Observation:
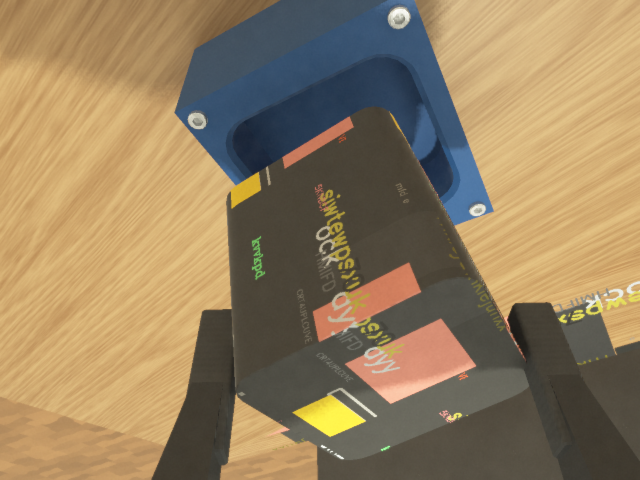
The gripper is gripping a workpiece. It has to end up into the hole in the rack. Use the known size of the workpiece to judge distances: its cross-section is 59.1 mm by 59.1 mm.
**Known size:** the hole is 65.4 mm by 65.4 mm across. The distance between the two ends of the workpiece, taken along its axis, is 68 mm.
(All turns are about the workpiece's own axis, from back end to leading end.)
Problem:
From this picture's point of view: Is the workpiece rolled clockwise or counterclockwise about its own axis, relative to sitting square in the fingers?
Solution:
Counterclockwise
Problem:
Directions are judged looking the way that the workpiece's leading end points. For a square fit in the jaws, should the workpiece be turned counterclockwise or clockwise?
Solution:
Clockwise
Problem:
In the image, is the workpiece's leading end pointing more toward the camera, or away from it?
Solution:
Away
